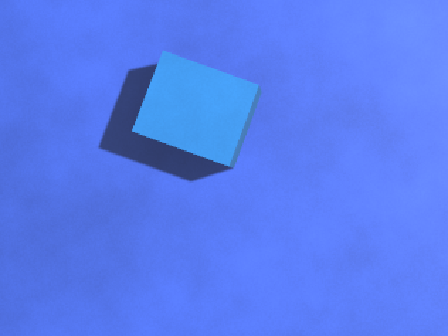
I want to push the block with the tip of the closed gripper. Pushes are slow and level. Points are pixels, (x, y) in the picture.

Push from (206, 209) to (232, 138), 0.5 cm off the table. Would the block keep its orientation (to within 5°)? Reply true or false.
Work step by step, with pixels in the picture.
In the picture, it goes mostly up.
The center of mass is at (199, 110).
The push's line passes right of the center of mass.
Pushing up, right of the center of mass, turns it counterclockwise.
Answer: false
